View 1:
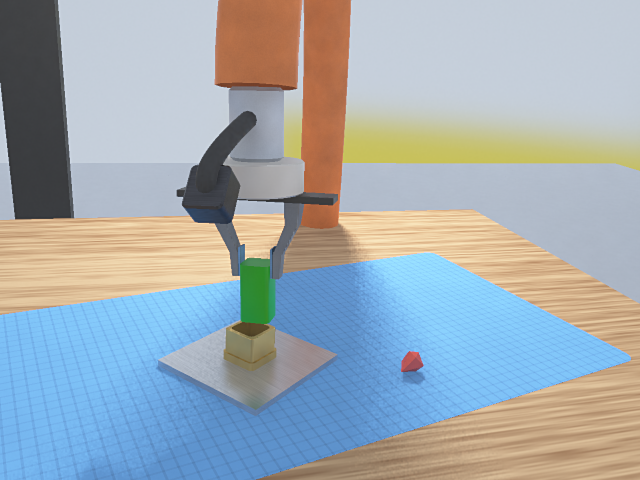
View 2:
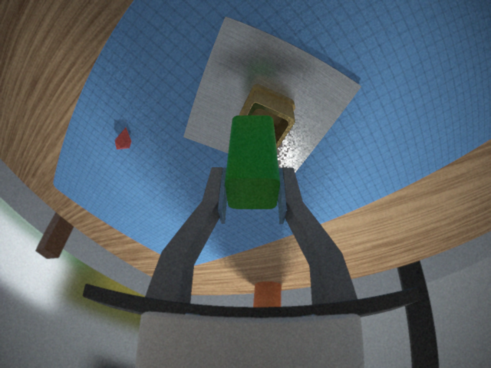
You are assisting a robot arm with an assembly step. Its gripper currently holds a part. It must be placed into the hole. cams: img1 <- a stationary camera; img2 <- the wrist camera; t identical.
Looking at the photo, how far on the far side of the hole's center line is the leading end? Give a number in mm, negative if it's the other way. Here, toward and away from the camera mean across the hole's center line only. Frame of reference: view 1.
-8.1
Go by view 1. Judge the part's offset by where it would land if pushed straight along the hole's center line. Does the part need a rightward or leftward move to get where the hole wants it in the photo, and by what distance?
Leftward, 6.2 mm
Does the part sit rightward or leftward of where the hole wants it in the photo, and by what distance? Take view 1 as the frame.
Rightward, 6.2 mm
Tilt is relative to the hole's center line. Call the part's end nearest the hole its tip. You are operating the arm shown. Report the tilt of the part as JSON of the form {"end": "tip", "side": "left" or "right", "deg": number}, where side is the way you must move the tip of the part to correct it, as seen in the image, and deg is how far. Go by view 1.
{"end": "tip", "side": "left", "deg": 2}
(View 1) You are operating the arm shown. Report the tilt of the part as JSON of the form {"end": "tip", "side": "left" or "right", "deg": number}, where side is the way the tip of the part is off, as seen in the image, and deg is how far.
{"end": "tip", "side": "right", "deg": 2}
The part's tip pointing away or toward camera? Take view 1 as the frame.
toward
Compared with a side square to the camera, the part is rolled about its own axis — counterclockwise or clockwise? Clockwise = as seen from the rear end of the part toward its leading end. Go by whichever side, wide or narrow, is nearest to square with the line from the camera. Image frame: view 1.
Clockwise
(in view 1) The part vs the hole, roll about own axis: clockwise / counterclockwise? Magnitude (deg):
24 deg counterclockwise
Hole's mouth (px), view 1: (250, 327)
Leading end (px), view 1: (258, 317)
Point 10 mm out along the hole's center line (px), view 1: (251, 317)
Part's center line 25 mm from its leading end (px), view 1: (258, 290)
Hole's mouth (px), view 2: (265, 128)
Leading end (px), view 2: (252, 131)
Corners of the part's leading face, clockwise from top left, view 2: (231, 115), (273, 115), (271, 146), (233, 146)
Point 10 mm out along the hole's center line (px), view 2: (265, 136)
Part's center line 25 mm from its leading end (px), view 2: (252, 158)
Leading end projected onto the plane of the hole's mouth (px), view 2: (253, 121)
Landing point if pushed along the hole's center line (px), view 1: (257, 332)
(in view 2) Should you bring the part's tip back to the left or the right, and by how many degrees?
The right, 4°
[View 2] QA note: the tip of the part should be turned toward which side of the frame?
Right
